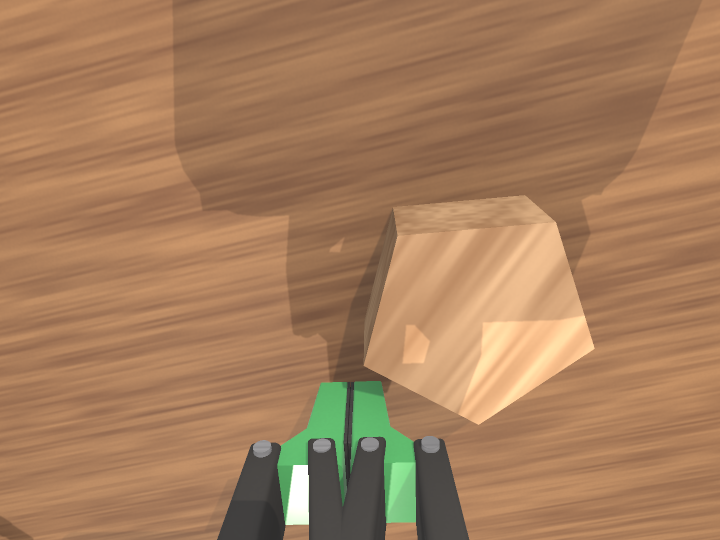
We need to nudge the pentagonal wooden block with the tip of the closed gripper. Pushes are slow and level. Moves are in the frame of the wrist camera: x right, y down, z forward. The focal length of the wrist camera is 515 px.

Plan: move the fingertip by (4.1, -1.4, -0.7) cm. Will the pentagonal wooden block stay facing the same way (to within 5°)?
No

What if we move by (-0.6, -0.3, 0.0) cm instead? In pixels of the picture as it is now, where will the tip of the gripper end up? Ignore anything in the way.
(332, 399)
